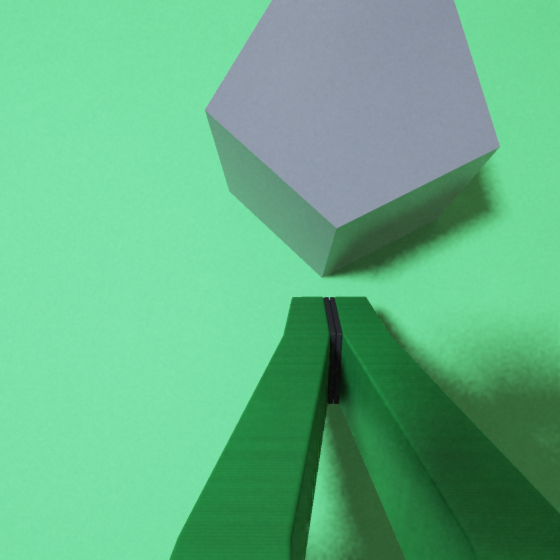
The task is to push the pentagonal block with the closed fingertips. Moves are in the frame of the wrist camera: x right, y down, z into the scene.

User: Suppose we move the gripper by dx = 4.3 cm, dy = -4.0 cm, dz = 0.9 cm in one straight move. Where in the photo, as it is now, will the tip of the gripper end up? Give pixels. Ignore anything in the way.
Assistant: (480, 177)

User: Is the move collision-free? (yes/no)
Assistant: no

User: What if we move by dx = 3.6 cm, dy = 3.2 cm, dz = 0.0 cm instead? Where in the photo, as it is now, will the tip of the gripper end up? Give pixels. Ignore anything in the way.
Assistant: (472, 456)
